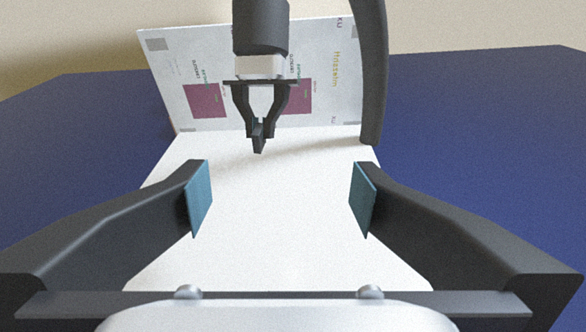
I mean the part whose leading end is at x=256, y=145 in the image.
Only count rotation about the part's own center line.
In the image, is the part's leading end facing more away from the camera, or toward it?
toward
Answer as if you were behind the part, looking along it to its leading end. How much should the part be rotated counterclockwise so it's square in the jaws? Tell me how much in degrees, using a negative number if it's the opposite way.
-6
